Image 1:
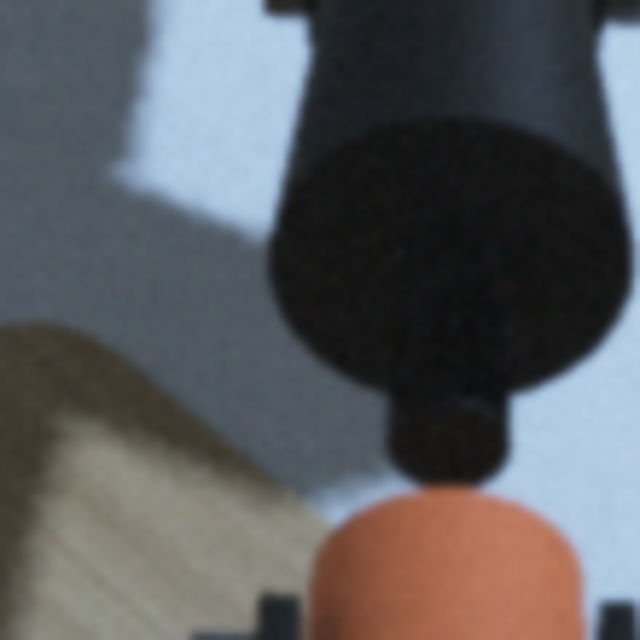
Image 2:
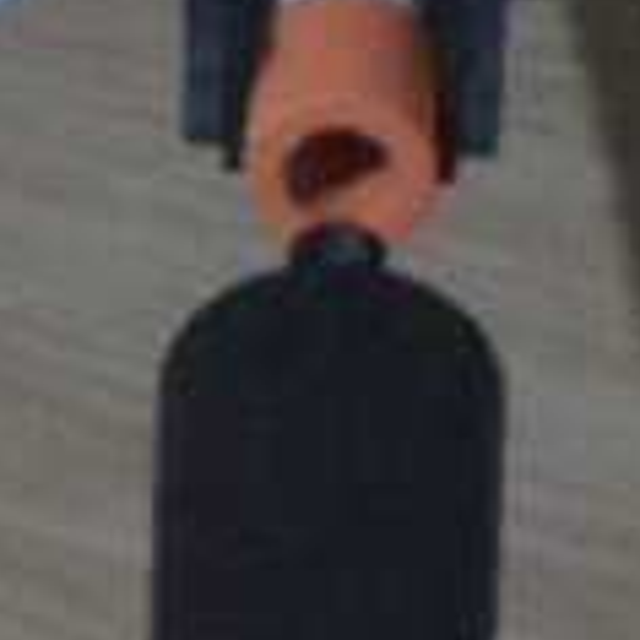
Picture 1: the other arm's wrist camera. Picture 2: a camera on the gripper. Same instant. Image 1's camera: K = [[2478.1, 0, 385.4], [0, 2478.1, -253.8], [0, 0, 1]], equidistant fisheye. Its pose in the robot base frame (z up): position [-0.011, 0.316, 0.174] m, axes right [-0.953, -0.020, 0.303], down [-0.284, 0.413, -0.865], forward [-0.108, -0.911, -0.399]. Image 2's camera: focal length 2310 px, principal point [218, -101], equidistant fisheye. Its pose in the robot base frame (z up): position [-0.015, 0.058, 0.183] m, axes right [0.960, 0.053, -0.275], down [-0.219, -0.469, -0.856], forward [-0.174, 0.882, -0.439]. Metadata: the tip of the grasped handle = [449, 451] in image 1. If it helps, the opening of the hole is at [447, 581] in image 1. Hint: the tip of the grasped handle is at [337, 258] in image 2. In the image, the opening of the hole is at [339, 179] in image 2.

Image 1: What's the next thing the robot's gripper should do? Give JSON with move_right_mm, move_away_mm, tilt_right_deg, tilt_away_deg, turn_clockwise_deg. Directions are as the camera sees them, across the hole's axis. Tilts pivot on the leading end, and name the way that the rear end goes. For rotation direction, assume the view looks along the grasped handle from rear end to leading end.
{"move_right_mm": 0.0, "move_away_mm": 0.0, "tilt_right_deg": 0, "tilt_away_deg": 0, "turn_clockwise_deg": 0}
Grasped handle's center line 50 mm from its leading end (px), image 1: [455, 11]
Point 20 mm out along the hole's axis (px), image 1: [450, 357]
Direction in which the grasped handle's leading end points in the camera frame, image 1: [-0.03, 0.44, -0.90]
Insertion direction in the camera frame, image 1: [-0.03, 0.44, -0.90]
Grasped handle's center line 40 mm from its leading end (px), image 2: [323, 619]
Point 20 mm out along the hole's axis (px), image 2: [334, 326]
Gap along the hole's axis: 11.2 mm
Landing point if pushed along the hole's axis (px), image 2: [339, 179]
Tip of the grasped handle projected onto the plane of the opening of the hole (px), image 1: [447, 581]
